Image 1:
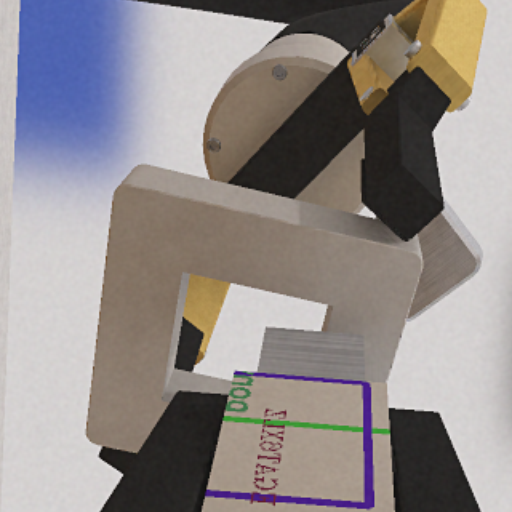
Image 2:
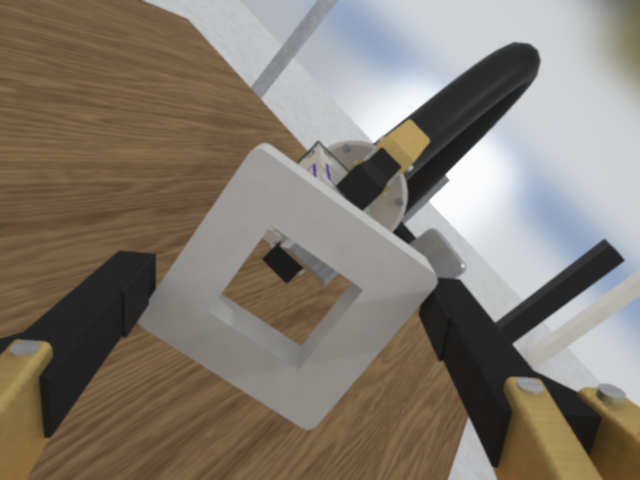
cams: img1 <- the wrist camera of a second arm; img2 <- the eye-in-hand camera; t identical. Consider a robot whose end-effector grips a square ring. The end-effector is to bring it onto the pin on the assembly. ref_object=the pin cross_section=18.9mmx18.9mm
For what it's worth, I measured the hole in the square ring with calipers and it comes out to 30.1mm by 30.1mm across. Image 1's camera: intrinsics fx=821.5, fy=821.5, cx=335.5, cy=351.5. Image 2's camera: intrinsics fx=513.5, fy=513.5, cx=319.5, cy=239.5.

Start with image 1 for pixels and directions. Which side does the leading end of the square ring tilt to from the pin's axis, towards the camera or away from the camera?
Towards

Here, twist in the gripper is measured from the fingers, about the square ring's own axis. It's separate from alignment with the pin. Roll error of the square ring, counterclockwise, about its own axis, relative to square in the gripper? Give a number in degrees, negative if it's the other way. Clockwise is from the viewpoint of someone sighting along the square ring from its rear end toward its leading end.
-30.5

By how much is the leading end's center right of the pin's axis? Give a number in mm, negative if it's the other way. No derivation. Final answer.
-13.7

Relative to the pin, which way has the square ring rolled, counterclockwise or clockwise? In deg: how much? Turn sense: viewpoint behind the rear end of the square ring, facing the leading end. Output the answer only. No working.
Counterclockwise, 8.5 degrees

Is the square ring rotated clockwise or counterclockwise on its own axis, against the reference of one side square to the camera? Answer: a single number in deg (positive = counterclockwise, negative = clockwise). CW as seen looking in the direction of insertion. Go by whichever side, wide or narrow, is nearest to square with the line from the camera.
-1.5
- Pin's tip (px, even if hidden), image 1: (311, 367)
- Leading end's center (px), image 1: (244, 355)
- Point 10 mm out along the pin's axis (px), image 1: (313, 341)
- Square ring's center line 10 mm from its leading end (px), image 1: (249, 333)
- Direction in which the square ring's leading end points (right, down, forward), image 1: [-0.02, 0.47, -0.88]
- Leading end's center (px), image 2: (289, 282)
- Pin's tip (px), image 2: (324, 248)
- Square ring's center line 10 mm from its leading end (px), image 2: (286, 295)
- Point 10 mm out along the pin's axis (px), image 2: (325, 260)
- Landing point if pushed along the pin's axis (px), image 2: (289, 276)
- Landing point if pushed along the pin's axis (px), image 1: (242, 366)
